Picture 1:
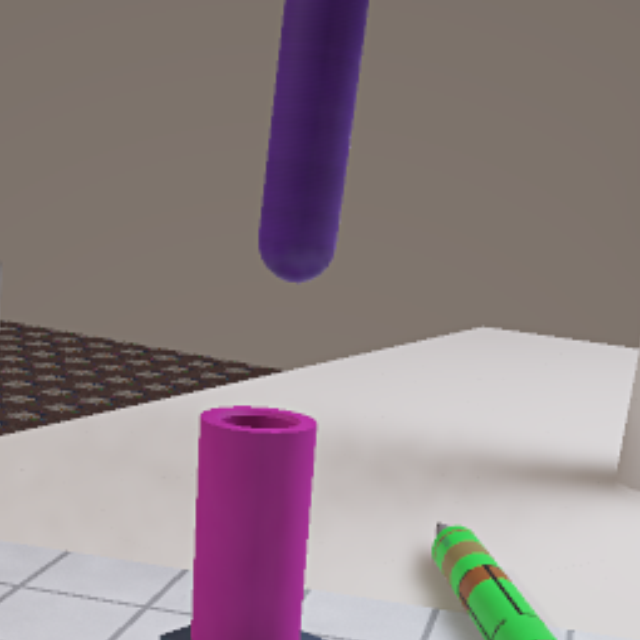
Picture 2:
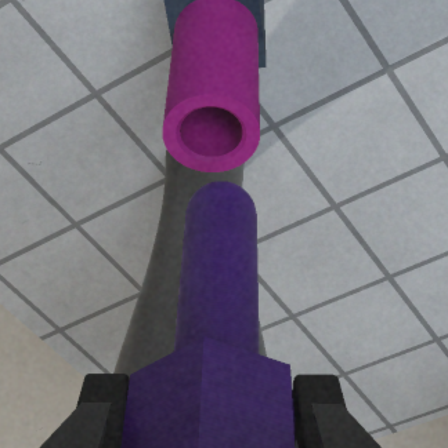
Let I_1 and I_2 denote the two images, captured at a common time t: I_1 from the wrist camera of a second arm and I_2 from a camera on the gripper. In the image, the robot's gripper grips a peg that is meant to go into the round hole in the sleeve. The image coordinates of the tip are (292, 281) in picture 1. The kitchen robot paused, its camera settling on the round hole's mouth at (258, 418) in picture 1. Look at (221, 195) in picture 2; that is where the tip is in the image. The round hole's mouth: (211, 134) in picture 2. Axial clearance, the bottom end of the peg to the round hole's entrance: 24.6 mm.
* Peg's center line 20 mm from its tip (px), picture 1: (307, 159)
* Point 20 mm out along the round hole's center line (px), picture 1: (265, 307)
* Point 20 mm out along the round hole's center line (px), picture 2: (208, 193)
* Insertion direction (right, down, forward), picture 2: [0.03, -0.61, 0.79]
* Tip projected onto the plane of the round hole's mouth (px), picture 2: (224, 122)
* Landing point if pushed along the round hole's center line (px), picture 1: (282, 420)
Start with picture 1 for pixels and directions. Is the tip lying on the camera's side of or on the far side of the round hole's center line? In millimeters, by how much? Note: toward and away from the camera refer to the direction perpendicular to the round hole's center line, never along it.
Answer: 0.2 mm to the far side
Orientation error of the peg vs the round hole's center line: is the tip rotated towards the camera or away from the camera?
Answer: Towards
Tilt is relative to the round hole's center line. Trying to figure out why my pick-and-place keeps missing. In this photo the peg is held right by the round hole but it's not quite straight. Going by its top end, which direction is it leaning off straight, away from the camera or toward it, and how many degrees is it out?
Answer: Away from the camera, 3°
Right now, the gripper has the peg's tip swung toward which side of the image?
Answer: Left
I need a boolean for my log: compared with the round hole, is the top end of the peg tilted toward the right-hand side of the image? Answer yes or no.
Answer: yes
